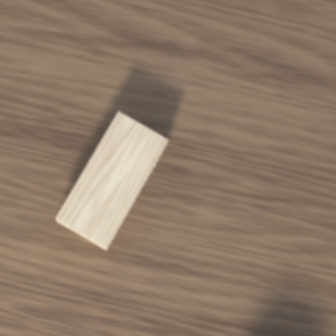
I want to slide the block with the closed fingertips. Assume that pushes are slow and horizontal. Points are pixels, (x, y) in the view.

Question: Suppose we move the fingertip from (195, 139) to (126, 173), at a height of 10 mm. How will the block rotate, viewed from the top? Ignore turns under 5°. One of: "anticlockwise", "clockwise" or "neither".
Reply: anticlockwise
